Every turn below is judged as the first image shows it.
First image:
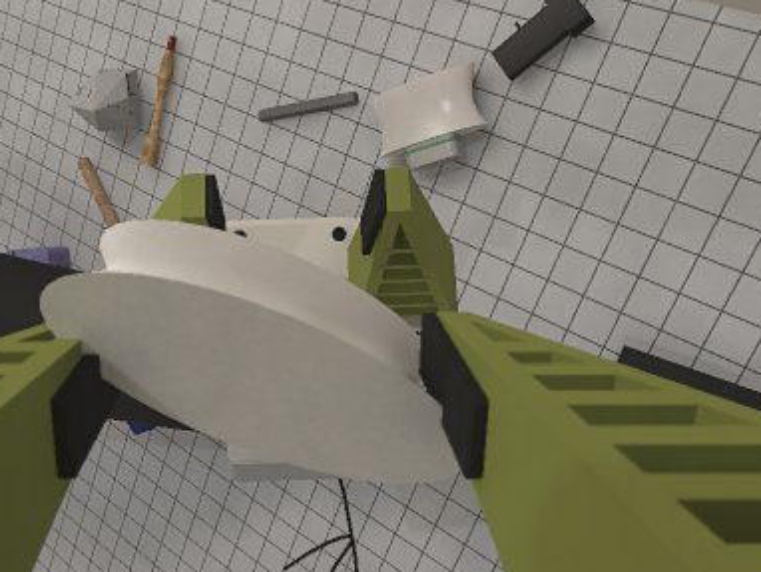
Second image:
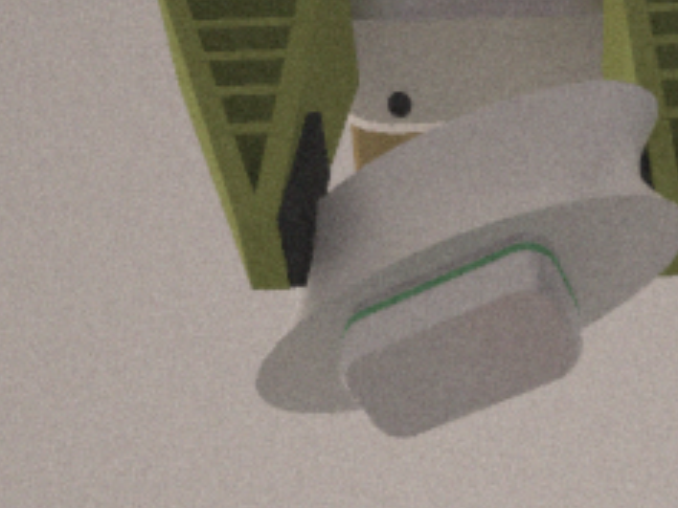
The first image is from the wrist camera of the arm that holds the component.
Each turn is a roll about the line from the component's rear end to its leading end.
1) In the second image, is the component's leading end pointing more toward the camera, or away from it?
Toward
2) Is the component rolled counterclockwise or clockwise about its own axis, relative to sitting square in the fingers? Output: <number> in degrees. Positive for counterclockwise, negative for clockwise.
-23
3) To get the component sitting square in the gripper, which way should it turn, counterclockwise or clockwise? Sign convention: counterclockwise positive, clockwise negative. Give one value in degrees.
+23
